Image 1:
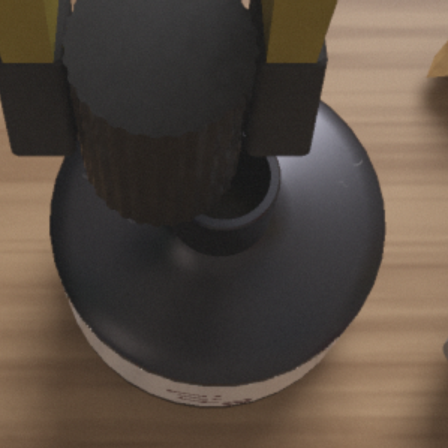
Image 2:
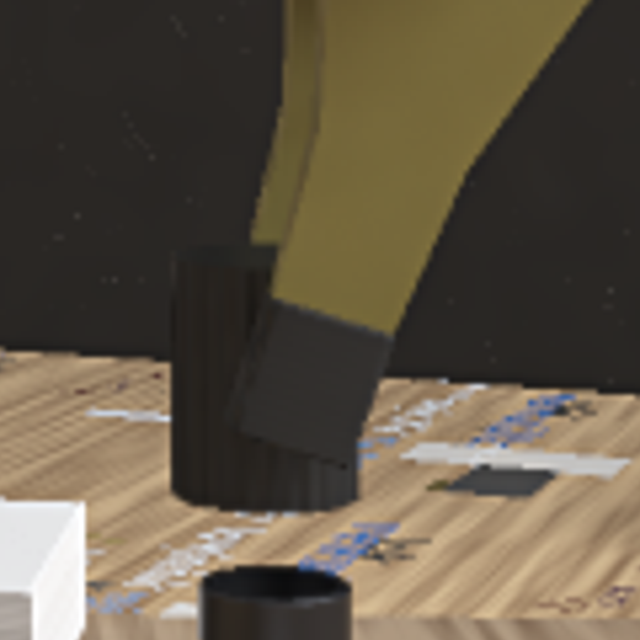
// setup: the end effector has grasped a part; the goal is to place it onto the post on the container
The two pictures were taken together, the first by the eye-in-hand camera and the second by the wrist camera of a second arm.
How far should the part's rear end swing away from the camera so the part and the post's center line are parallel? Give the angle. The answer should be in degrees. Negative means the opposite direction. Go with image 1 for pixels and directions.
0.1
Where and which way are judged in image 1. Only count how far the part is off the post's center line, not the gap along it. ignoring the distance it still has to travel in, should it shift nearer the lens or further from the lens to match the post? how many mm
further from the lens, 1 mm
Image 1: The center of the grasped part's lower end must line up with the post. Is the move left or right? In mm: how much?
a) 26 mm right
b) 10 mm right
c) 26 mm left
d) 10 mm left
b
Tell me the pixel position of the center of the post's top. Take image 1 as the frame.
(224, 175)
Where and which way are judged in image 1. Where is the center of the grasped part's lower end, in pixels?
(160, 153)
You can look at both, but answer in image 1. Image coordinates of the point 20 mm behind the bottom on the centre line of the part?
(160, 91)
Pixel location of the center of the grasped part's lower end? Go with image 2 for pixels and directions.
(265, 493)
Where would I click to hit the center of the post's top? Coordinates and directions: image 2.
(274, 582)
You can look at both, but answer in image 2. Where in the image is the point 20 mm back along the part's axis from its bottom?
(264, 342)
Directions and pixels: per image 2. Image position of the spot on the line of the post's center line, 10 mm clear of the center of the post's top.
(274, 505)
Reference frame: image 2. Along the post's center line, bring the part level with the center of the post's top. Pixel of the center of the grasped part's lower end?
(265, 562)
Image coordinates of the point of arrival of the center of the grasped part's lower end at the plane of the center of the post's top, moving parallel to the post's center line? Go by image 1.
(161, 176)
